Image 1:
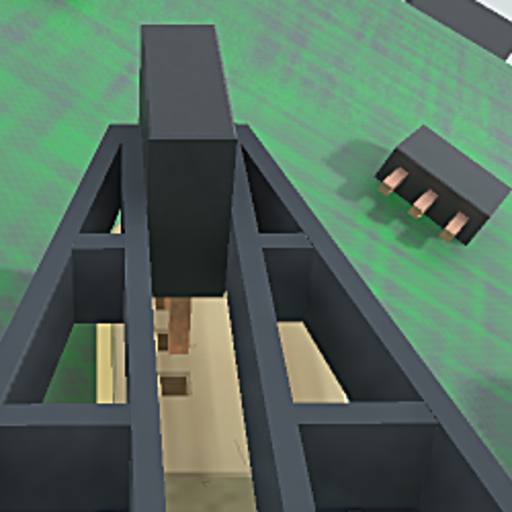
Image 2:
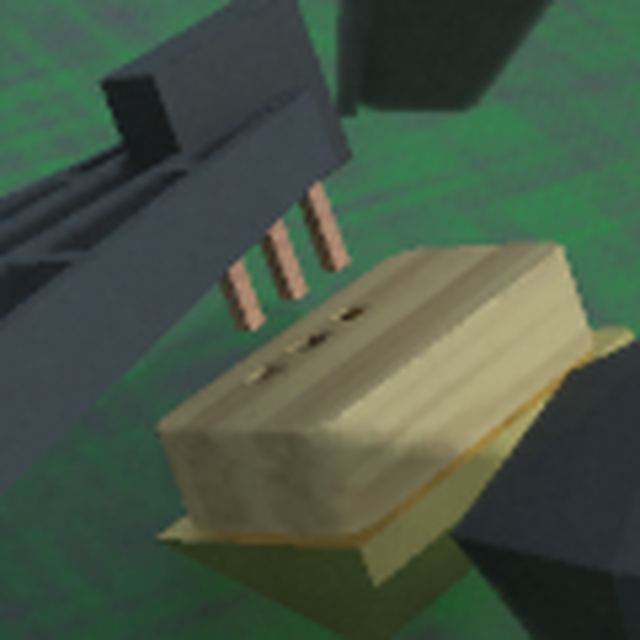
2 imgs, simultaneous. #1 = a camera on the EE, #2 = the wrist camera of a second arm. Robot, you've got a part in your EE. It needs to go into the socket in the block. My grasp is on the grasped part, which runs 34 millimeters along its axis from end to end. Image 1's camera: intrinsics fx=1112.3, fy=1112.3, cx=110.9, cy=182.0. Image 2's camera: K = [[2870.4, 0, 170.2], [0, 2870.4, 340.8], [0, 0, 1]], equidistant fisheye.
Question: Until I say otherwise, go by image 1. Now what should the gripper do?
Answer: It's lined up and straight, so push it straight in.
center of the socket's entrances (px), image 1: (170, 339)
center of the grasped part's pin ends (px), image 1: (174, 304)
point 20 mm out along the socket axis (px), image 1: (176, 217)
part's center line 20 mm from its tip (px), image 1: (180, 175)
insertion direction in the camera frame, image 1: [0.00, 0.82, 0.57]
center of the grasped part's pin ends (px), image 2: (294, 296)
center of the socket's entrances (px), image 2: (308, 342)
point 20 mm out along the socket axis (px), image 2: (252, 188)
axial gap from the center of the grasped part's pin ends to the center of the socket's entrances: 6.0 mm
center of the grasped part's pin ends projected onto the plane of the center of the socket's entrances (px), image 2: (311, 342)
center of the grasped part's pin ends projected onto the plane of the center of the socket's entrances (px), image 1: (172, 338)
